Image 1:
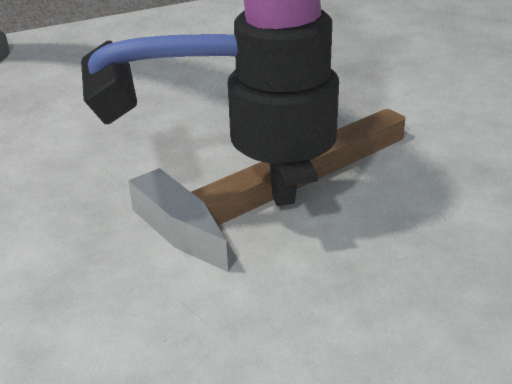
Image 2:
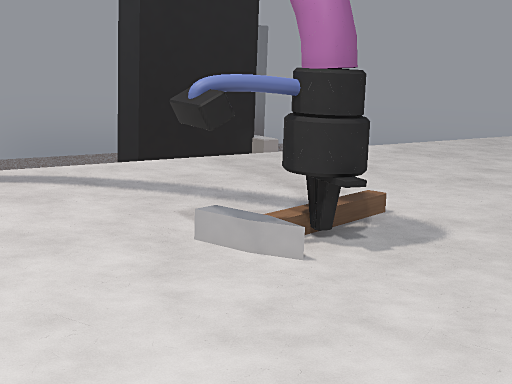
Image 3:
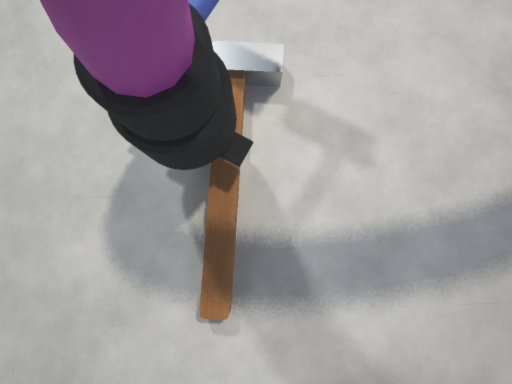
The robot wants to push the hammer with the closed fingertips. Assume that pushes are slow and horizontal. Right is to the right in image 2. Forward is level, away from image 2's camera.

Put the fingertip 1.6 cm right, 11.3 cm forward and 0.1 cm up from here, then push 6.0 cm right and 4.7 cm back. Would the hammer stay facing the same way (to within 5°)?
No

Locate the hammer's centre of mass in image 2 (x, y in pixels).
(253, 228)
